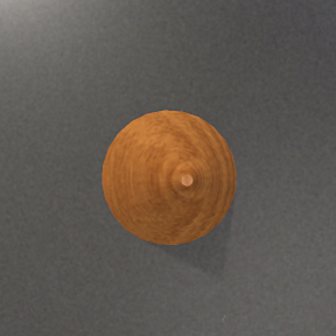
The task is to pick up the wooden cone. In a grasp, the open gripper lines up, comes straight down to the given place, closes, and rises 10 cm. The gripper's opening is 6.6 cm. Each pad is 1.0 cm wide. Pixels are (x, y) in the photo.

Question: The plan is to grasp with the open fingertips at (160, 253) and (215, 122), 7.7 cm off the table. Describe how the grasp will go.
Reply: The fingers miss it, and close on air.
